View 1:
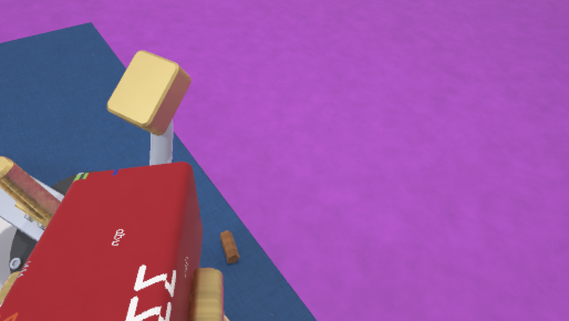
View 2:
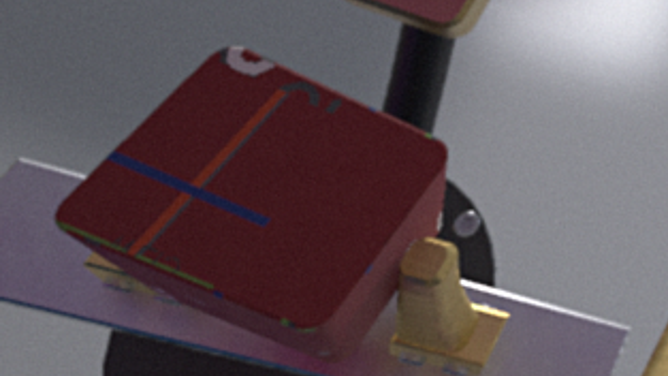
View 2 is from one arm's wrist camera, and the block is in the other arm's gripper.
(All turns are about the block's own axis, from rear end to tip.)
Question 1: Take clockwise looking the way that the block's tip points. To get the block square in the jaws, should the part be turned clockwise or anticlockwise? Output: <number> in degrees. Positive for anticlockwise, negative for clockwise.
-7

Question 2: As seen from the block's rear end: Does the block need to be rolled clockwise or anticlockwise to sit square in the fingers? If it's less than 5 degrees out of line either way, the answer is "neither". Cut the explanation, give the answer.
Clockwise

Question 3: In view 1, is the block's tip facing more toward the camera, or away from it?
Away

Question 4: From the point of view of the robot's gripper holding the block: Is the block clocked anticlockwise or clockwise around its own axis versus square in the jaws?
Anticlockwise

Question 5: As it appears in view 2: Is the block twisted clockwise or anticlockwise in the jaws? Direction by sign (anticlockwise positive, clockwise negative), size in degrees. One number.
-7
